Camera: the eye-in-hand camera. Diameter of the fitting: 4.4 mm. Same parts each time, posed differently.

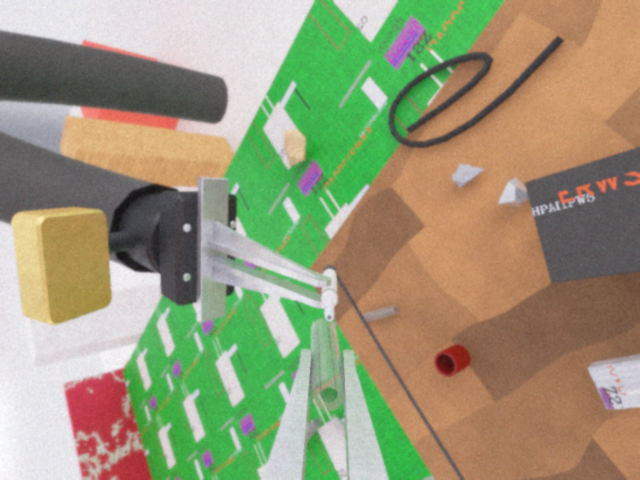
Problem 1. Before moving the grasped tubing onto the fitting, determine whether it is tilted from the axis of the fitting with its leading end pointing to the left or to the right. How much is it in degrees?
Left, 3°
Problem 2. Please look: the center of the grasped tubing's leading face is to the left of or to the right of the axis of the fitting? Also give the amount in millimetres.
Left, 2.4 mm
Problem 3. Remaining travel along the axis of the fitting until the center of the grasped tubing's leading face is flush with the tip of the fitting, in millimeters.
13.3 mm

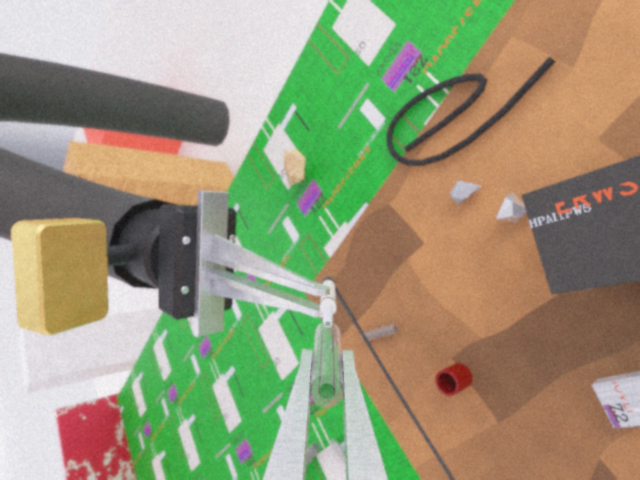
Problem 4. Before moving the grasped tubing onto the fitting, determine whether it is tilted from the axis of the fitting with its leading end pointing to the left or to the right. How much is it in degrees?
0°
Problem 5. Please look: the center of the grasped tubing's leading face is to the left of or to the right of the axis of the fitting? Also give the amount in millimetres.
0.0 mm
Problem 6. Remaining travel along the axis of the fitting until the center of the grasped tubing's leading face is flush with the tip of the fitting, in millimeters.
11.1 mm

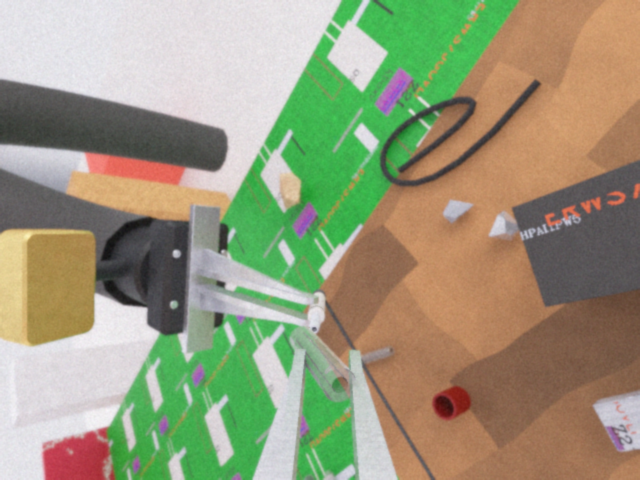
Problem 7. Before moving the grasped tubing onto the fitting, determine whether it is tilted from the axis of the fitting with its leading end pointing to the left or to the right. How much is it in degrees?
Left, 17°
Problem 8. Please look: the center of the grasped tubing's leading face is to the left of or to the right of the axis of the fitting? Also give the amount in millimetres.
Left, 4.2 mm
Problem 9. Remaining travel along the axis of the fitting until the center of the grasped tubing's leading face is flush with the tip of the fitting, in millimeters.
7.9 mm

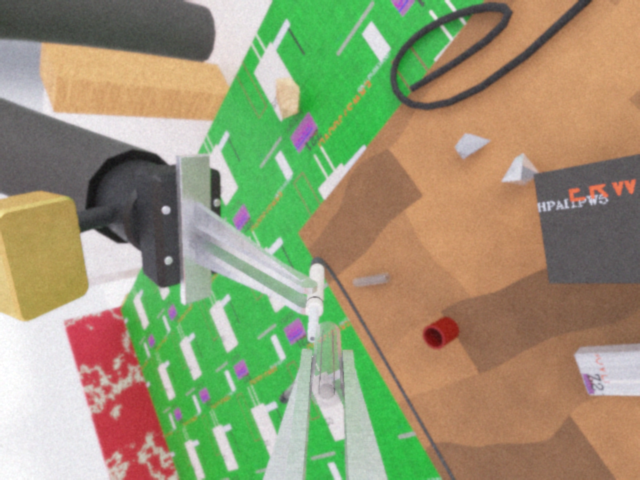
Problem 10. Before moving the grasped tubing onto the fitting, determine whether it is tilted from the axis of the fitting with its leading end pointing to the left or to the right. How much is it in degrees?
Right, 1°
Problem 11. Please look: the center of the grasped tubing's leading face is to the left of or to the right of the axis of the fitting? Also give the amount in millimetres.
Right, 6.0 mm
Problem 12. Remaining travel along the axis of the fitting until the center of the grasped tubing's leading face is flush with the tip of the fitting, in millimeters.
2.0 mm

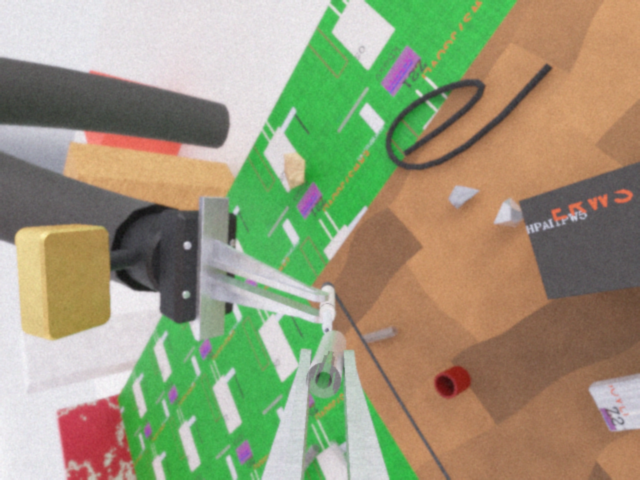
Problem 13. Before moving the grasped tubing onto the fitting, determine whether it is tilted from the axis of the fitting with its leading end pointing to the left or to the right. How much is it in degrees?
Right, 4°
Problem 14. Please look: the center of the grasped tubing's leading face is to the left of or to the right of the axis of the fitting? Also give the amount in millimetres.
Right, 2.7 mm
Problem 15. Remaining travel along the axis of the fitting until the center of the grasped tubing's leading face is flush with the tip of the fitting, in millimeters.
14.3 mm
